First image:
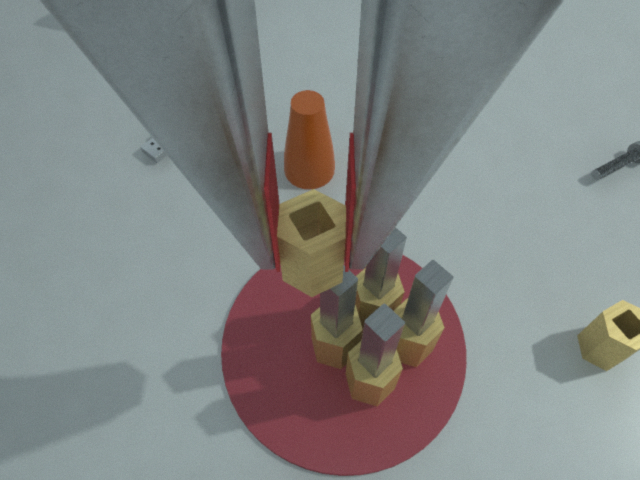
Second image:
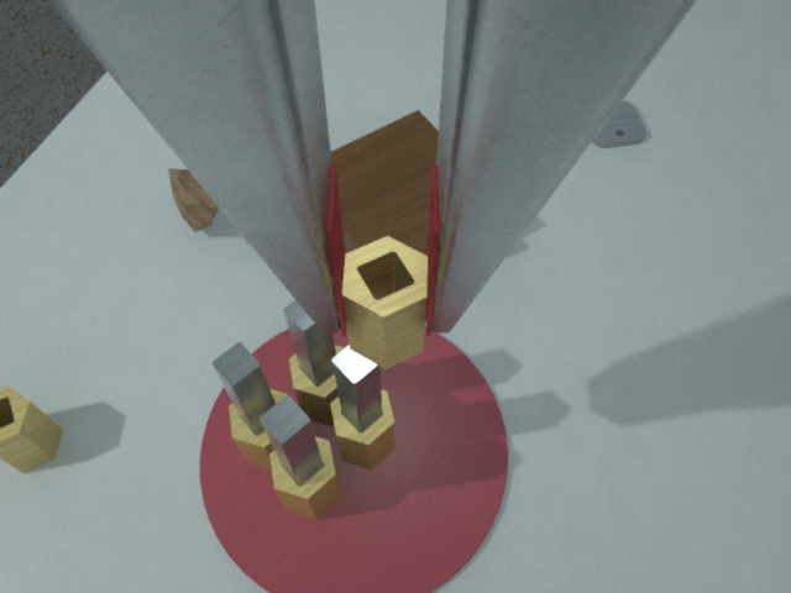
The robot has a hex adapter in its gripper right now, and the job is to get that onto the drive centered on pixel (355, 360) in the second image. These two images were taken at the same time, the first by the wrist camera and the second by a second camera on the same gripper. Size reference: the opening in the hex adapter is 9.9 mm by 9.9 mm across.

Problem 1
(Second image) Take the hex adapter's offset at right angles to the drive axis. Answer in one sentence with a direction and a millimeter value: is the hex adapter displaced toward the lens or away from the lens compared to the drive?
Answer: It is displaced 1.4 mm away from the lens.

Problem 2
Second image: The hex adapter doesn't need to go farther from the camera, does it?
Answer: No, it doesn't.

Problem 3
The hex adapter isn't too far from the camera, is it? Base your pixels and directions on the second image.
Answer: Yes, it is.

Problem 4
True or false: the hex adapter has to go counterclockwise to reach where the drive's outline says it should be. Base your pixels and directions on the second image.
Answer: True.

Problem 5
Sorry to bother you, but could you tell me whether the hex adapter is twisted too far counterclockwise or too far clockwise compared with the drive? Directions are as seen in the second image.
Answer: Clockwise

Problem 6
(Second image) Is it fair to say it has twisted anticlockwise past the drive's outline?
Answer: No

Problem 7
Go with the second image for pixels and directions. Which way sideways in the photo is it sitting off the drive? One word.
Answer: right

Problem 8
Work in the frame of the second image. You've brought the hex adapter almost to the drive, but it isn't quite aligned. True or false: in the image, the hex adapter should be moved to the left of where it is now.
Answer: True
